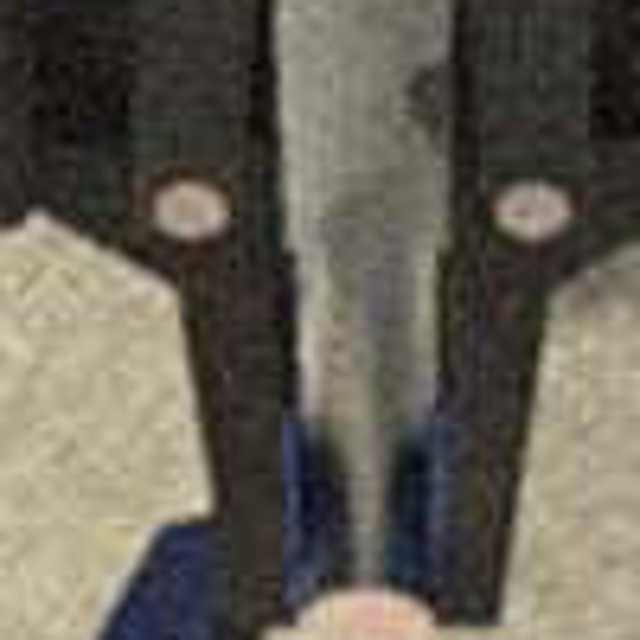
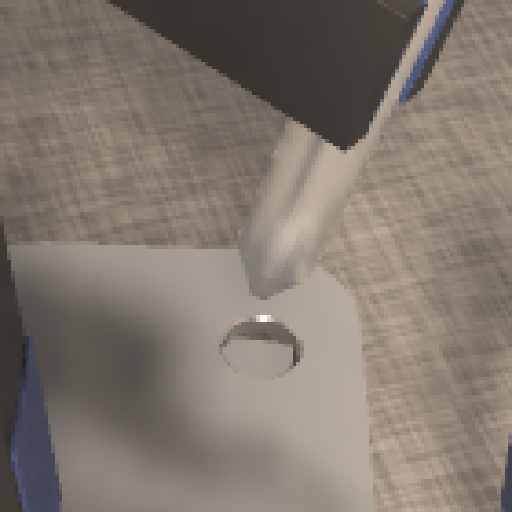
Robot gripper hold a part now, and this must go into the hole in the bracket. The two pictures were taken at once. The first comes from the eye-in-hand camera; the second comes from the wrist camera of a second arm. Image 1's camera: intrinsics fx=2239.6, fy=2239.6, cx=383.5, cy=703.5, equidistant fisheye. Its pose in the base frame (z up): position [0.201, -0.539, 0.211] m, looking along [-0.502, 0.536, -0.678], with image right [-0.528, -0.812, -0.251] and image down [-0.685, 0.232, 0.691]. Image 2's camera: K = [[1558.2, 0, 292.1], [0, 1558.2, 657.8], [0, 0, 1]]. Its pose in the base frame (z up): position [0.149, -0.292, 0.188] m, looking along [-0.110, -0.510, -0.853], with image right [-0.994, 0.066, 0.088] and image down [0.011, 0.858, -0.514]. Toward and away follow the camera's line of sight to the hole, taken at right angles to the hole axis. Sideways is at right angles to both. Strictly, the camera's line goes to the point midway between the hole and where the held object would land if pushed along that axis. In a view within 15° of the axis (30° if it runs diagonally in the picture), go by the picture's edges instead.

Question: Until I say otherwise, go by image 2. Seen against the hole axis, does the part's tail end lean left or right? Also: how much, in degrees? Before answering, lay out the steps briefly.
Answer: Tip at [259, 291]
20 mm back along its center line: [315, 167]
If it were straight, that would be at [271, 173]
The difference has a component of 43.9 px right
At about 8.25 px/mm, that's 43.9 / 8.25 = 5.3 mm
Its tail end leans asin(5.3 / 20) = 15° that way, so its tip points left
Answer: 15 degrees right
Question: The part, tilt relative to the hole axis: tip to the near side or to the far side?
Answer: near side
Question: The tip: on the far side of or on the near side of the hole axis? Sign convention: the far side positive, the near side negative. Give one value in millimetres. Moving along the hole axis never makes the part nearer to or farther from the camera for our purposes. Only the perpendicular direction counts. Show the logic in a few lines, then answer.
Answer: Image 2: tip at [259, 291], hole at [261, 346]
Image 1: tip at [368, 192], hole at [454, 108]
Let g be the gap along the axis, d the offset away from image 2's camera, and s the offset to the right in image 2
s ≈ -1.0 mm
In image 2 it looks 7.0 mm out along the axis: 0.68 g + 0.74 d = 7.0
In image 1 it looks 10.6 mm out along the axis: 0.54 g - 0.6 d + 0.59 s = 10.6
Solving: g = 15.5 mm, d = -4.7 mm
Answer: -4.7
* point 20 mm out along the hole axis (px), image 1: [405, 213]
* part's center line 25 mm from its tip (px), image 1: [367, 386]
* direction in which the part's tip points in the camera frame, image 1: [0.00, -0.83, 0.56]
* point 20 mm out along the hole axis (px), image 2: [272, 241]
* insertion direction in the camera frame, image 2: [-0.09, 0.51, 0.85]
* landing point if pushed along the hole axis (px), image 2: [251, 370]
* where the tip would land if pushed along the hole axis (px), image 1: [408, 112]
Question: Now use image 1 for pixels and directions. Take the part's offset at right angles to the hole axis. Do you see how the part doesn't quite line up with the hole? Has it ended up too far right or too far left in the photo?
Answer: It's ended up too far left.
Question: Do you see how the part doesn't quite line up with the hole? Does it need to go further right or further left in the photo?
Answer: It needs to go further right.
